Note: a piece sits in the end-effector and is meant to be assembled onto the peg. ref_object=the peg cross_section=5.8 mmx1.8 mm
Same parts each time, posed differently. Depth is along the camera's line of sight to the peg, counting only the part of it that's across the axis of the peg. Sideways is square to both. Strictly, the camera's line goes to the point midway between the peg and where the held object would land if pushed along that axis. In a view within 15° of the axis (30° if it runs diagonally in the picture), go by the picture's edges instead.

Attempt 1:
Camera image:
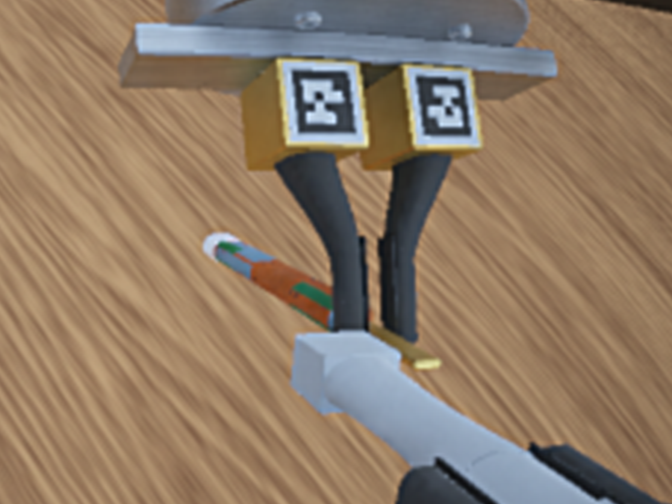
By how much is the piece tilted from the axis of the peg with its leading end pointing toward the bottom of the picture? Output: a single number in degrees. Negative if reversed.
0.0

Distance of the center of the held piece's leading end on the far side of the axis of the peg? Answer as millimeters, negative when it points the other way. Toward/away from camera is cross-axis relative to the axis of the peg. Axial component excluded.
-19.9

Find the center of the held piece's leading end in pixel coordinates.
(328, 358)

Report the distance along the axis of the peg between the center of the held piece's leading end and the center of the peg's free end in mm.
2.1 mm

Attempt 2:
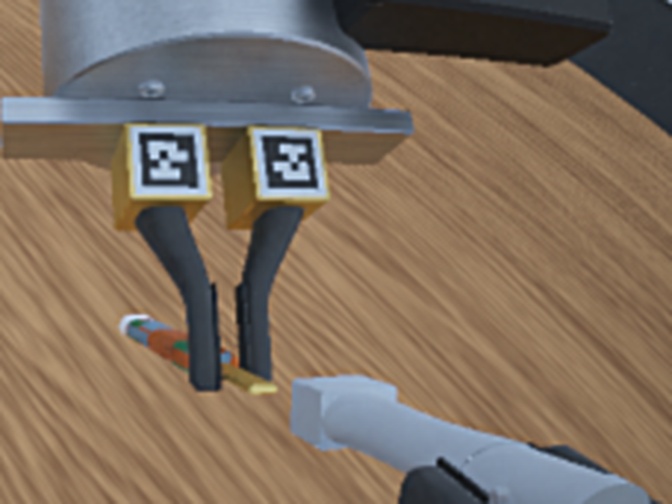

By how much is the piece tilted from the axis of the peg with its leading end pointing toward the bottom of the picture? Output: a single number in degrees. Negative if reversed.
0.0

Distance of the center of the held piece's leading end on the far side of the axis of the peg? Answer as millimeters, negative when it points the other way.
3.1

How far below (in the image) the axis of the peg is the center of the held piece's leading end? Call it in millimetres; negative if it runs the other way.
-2.4

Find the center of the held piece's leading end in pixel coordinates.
(326, 403)

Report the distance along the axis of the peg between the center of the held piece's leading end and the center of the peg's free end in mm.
19.2 mm

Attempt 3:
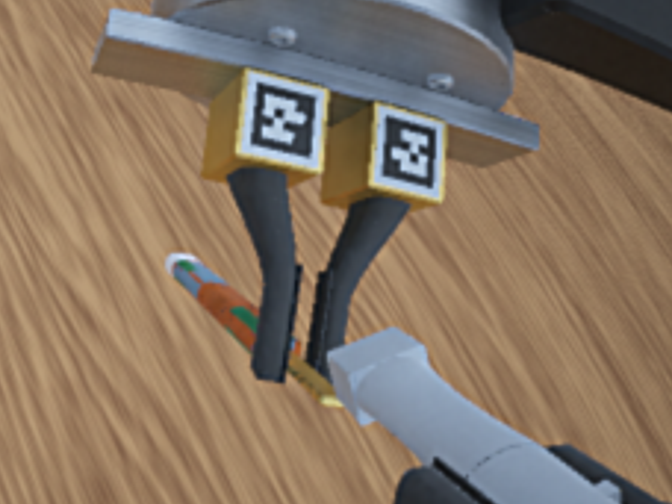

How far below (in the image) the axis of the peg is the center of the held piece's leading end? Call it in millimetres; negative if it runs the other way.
-8.2

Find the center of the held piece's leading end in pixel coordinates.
(366, 363)

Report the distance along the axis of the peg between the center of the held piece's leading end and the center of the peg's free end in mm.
2.4 mm
